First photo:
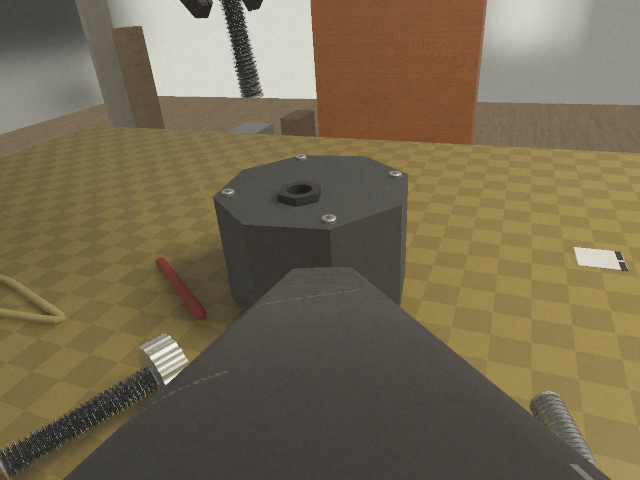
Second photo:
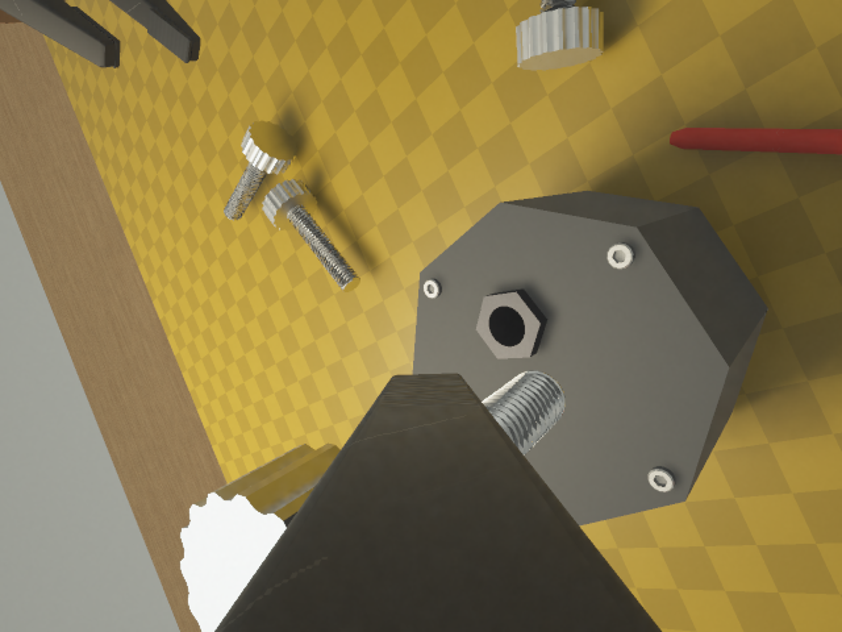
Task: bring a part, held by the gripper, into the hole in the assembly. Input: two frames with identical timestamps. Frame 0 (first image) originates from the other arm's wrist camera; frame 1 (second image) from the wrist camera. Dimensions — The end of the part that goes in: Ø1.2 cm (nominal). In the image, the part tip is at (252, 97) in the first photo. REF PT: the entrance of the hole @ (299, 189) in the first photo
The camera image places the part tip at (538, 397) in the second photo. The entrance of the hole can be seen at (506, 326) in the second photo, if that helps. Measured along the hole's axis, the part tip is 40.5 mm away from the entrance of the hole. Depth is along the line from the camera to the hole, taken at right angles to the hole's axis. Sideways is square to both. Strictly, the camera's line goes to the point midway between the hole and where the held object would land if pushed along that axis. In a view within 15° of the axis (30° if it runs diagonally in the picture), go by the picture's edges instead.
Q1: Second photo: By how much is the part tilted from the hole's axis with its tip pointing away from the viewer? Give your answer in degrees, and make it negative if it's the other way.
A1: 6
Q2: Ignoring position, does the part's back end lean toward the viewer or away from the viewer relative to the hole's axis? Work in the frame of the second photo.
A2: Toward
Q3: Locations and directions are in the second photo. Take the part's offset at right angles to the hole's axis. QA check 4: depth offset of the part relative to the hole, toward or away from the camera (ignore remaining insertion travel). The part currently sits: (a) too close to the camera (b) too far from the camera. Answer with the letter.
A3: a
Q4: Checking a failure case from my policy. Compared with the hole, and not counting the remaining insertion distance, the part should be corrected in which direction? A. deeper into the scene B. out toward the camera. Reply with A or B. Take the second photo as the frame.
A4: A
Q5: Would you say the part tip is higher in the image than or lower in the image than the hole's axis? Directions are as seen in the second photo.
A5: Lower
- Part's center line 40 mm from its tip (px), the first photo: (233, 9)
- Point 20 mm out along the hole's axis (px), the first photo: (295, 150)
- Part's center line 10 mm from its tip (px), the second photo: (518, 414)
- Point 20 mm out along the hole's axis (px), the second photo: (468, 344)
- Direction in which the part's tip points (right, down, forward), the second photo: [0.56, -0.21, 0.80]
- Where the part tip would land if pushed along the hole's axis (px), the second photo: (611, 343)
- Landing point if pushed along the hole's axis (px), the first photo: (262, 174)
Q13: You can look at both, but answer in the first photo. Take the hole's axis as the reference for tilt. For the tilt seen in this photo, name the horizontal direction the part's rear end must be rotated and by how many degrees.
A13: Right, 5°
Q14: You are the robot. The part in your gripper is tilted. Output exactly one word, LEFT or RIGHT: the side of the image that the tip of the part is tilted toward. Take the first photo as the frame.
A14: RIGHT
